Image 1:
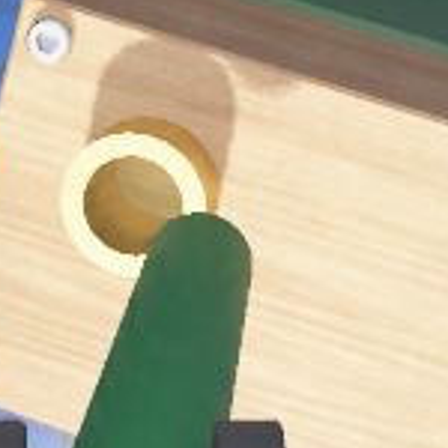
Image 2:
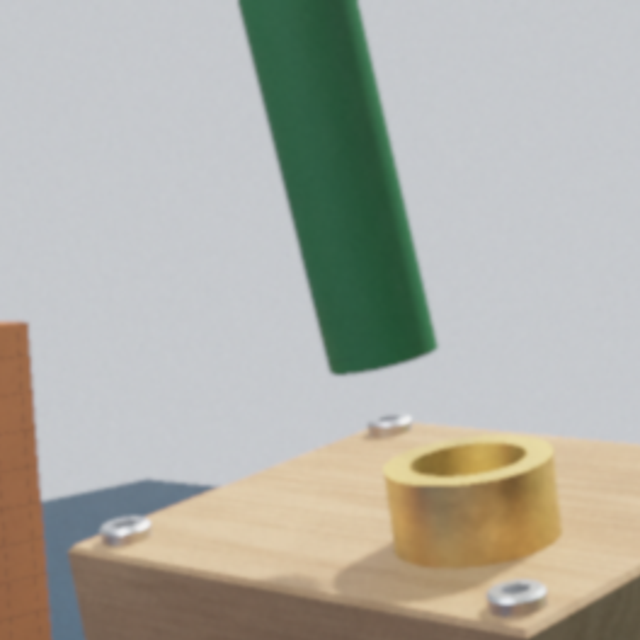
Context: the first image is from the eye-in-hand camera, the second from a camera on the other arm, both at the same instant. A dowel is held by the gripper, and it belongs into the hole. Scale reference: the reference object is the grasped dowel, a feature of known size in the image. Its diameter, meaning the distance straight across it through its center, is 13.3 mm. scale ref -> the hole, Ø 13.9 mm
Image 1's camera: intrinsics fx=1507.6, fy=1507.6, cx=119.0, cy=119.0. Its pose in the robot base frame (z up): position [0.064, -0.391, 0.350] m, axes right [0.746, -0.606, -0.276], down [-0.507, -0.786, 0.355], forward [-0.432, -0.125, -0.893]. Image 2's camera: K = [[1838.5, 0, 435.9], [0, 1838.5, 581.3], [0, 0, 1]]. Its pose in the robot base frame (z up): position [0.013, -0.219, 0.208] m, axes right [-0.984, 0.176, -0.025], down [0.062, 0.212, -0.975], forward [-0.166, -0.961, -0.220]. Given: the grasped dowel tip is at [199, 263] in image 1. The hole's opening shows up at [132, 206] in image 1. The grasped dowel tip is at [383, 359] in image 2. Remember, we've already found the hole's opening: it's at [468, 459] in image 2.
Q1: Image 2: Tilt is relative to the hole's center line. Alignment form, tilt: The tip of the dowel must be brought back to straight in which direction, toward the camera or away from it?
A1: The tip must be brought back 3° away from the camera.

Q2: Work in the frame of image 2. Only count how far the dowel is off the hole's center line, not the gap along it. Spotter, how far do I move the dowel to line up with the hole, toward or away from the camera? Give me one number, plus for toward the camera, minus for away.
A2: +8.4 mm

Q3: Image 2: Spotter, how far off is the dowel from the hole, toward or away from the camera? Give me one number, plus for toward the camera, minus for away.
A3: -8.4 mm

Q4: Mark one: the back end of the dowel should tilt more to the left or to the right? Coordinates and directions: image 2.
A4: right
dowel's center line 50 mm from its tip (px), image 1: [155, 430]
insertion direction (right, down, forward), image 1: [0.24, -0.22, 0.95]
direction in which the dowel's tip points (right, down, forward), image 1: [0.13, -0.22, 0.97]
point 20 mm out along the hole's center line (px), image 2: [446, 288]
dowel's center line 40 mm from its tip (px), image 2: [301, 14]
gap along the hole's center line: 11.1 mm
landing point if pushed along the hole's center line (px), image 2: [396, 449]
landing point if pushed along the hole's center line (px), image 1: [215, 237]
